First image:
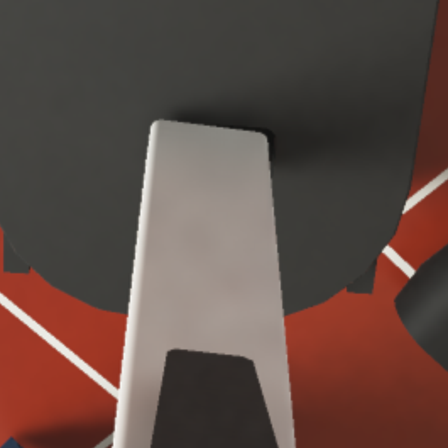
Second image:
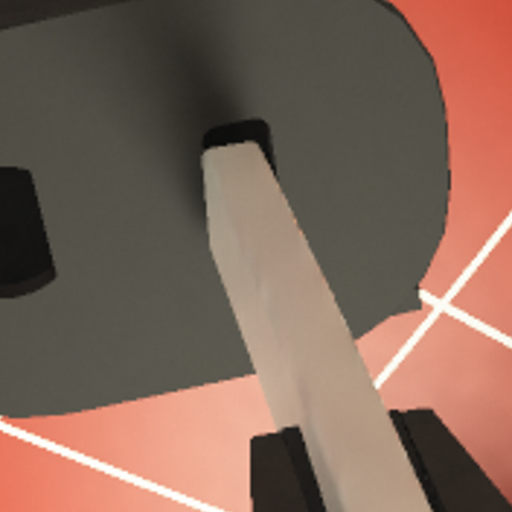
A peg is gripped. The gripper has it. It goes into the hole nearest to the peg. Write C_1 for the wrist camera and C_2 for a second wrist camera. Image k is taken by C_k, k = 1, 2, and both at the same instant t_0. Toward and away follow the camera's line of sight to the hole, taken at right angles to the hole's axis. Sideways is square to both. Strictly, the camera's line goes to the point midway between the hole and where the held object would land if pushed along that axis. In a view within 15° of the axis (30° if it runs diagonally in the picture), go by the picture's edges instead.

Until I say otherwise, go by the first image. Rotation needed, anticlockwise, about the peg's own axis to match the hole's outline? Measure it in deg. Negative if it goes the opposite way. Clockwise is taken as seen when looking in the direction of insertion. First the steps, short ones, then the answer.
Across its tip, its midline runs from (154, 140) to (258, 154)
Matched to the hole, that would run from (154, 144) to (259, 151)
So it's rolled about 4° clockwise
Final answer: 4
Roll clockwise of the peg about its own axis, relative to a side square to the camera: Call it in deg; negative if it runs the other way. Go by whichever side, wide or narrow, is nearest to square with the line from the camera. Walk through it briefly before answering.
Across its tip, its midline runs from (154, 140) to (258, 154)
Square to the camera, that would run from (154, 146) to (259, 148)
So it's rolled about 7° clockwise
Final answer: 7
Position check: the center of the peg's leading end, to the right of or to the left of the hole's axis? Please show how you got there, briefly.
Tip at (206, 147), hole at (213, 153)
Gap along the axis ≈ 1.2 mm
Pushed straight in, it lands at (206, 142)
Its miss has a component of 6.1 px to the left
Scale that way ≈ 9.16 px/mm
Offset = 6.1 / 9.16 = 0.7 mm
Final answer: Left
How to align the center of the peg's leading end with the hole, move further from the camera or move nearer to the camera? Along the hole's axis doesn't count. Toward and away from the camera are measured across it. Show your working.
The first image: tip at (206, 147), hole at (213, 153)
The second image: tip at (233, 196), hole at (243, 181)
Let g be the gap along the axis, d the offset away from the first image's camera, and s the offset to the right in the first image
s ≈ -0.7 mm
In the first image it looks -0.7 mm out along the axis: 0.5 g + 0.86 d + 0.01 s = -0.7
In the second image it looks -1.5 mm across the axis (right is positive): 0.99 d + 0.12 s = -1.5
Solving: g = 1.1 mm, d = -1.4 mm
Final answer: Further
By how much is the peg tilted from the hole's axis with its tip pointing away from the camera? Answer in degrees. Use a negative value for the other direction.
-1
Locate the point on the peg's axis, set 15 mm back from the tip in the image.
(205, 232)
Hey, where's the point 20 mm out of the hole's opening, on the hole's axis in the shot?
(215, 267)
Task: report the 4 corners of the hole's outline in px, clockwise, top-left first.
(152, 120), (278, 128), (272, 185), (149, 178)
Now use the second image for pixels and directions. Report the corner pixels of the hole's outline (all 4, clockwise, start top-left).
(199, 130), (268, 115), (284, 229), (219, 244)
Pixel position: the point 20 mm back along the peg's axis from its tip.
(281, 308)
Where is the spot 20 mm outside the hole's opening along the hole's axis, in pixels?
(287, 289)
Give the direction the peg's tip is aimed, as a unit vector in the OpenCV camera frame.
[-0.04, -0.56, 0.83]
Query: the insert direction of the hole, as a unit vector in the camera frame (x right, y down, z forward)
[-0.01, -0.55, 0.83]
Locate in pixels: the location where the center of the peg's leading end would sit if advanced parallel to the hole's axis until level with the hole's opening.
(231, 190)
